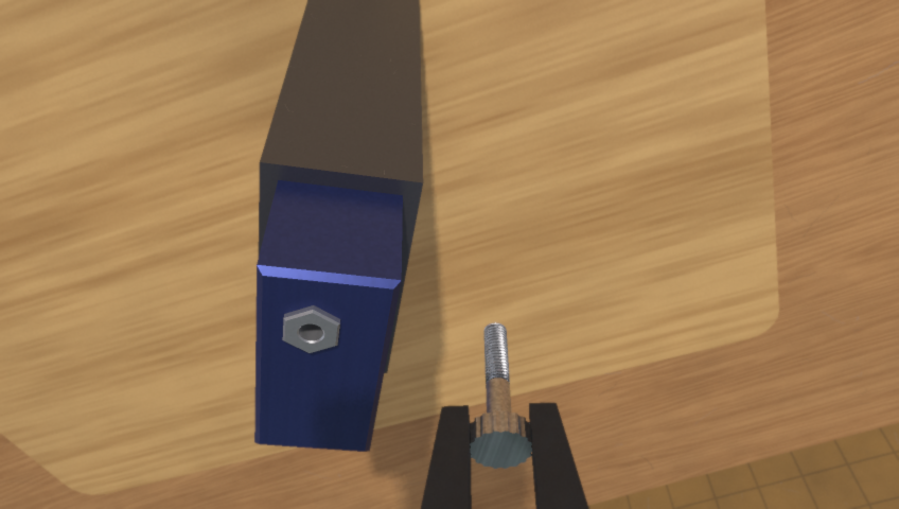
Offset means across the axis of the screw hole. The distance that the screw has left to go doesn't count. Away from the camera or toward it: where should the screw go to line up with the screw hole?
Away from it

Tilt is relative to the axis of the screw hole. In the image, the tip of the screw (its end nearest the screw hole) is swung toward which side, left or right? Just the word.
right

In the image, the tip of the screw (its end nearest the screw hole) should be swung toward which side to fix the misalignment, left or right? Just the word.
left

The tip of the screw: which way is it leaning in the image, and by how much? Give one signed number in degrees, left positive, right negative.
-3°

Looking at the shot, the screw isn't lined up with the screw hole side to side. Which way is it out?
Right

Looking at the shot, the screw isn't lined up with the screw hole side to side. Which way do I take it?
Left

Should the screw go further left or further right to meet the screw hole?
left
